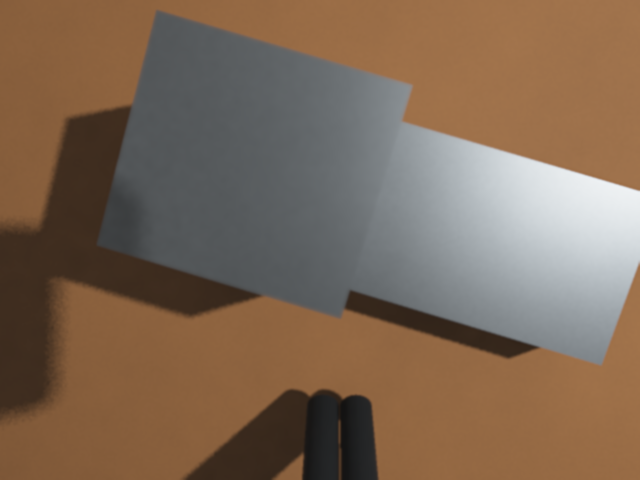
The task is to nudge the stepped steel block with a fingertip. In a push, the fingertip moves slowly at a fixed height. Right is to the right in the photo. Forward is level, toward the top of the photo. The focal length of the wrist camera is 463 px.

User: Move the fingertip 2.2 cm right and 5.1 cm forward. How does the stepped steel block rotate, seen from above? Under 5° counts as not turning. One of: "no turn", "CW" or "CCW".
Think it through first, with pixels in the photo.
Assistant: The push goes from (339, 408) to (442, 184).
In the photo, it goes mostly up.
The center of mass is at (356, 201).
The push's line passes right of the center of mass.
Pushing up, right of the center of mass, turns it counterclockwise.
Answer: CCW
